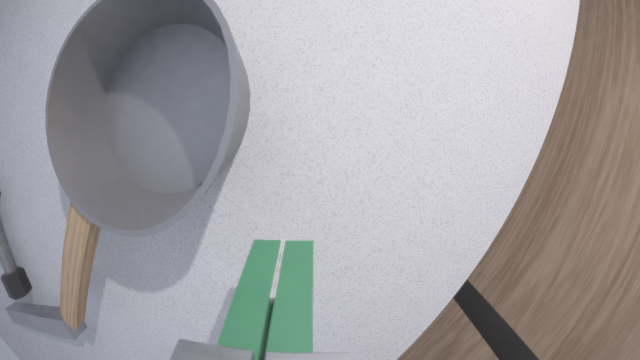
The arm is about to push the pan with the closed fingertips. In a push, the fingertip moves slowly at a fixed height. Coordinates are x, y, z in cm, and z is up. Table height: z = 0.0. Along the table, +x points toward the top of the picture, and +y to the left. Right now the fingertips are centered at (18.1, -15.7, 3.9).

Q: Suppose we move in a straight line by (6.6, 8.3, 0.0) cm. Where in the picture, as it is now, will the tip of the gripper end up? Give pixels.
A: (133, 131)

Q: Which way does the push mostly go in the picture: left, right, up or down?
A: left

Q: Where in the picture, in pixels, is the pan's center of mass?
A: (140, 120)

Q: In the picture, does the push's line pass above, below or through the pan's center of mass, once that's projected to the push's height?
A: Through it

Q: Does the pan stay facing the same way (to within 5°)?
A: Yes

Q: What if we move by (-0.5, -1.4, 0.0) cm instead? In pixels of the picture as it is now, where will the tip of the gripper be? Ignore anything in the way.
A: (313, 263)

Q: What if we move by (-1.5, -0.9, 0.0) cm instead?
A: (303, 281)

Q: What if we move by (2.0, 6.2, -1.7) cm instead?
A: (184, 206)

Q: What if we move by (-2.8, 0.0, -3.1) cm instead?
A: (291, 271)

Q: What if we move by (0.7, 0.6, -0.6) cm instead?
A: (274, 239)

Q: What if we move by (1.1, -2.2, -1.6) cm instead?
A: (327, 224)
